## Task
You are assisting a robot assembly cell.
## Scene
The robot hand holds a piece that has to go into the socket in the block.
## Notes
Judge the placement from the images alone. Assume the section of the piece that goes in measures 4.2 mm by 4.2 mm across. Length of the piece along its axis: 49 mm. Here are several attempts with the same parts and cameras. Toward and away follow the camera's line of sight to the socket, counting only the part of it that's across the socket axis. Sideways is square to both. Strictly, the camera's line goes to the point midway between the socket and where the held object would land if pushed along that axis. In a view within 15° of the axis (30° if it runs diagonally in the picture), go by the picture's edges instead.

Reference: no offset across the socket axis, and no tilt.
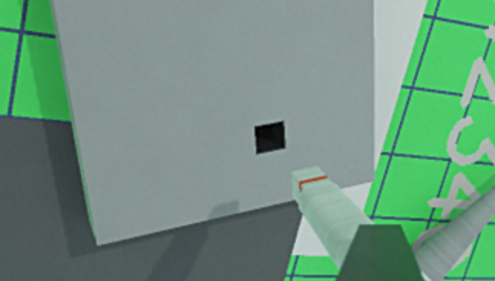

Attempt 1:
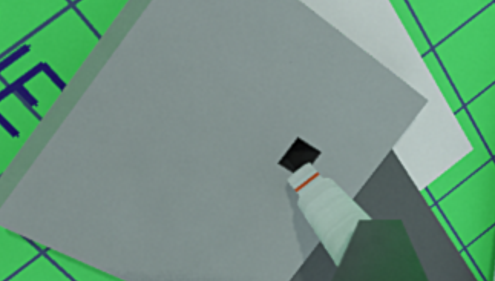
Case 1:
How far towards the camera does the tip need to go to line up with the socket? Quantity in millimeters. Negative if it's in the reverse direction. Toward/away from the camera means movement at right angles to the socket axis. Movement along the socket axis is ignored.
1.0
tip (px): [302, 176]
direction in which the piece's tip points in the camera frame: [-0.43, -0.43, 0.80]

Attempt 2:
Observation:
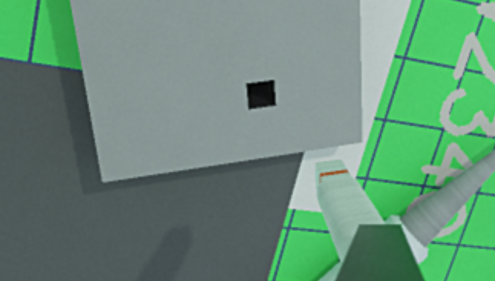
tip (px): [326, 169]
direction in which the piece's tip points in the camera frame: [-0.30, -0.47, 0.83]

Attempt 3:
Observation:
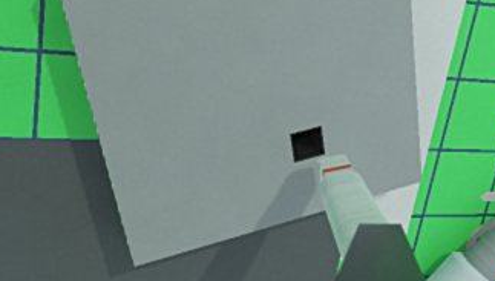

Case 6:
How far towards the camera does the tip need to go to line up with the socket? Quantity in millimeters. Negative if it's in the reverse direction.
2.0
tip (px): [330, 164]
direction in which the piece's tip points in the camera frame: [-0.27, -0.49, 0.83]

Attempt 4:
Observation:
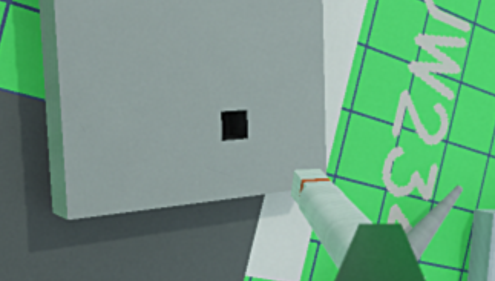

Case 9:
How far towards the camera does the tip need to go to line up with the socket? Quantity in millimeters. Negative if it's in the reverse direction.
-0.6
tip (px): [302, 178]
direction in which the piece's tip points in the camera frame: [-0.43, -0.43, 0.80]
